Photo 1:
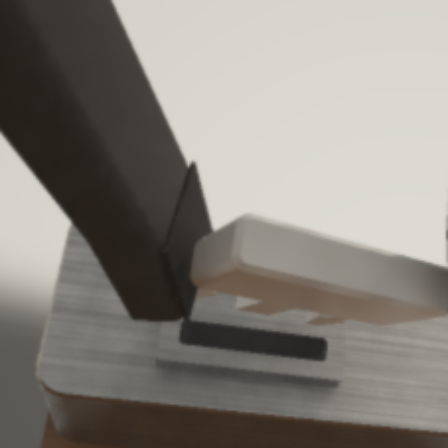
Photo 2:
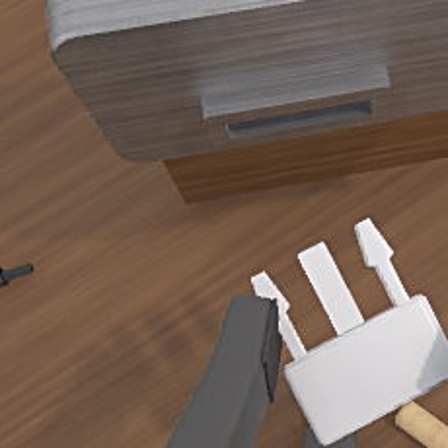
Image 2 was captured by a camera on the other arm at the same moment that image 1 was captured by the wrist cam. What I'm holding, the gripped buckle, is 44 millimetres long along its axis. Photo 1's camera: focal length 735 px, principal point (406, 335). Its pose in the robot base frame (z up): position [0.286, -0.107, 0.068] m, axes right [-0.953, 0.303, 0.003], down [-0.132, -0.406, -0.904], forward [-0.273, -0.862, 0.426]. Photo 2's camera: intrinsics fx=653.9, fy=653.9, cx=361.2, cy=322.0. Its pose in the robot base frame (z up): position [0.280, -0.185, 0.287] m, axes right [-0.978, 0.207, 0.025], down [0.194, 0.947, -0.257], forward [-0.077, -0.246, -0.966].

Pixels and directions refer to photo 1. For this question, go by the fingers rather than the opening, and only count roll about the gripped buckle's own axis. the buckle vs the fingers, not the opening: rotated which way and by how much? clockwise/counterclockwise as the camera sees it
clockwise, 7°
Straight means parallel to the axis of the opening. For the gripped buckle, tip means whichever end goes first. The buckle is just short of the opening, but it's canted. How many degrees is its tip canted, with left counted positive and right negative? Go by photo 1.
+19°
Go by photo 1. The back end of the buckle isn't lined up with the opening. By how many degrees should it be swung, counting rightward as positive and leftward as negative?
-19°
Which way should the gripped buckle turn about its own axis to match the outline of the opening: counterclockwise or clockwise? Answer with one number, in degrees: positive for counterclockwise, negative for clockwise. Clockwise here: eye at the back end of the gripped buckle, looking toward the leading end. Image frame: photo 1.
-2
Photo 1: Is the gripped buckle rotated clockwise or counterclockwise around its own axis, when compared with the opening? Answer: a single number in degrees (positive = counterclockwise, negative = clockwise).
2
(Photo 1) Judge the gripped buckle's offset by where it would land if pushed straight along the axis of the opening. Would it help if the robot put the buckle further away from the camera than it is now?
Yes
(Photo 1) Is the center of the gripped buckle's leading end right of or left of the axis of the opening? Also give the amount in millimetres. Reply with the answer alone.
3.2 mm left
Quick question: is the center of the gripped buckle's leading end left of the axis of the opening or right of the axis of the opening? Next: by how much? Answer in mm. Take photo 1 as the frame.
3.2 mm left
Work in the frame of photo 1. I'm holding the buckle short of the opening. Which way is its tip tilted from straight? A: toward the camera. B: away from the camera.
B
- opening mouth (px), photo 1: (255, 341)
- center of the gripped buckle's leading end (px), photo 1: (252, 299)
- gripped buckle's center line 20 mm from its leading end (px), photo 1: (293, 286)
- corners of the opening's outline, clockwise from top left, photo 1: (181, 318), (327, 338), (326, 362), (178, 343)
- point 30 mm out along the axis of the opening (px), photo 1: (273, 284)
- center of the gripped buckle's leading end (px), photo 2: (309, 248)
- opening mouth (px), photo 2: (300, 119)
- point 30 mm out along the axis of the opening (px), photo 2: (324, 231)
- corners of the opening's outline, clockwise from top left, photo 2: (225, 124), (372, 99), (371, 115), (230, 139)
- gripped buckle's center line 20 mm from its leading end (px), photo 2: (347, 322)
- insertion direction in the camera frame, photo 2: [-0.21, -0.95, 0.25]
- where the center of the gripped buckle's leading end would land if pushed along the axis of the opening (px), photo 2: (286, 133)
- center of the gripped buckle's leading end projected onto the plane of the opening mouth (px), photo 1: (236, 357)
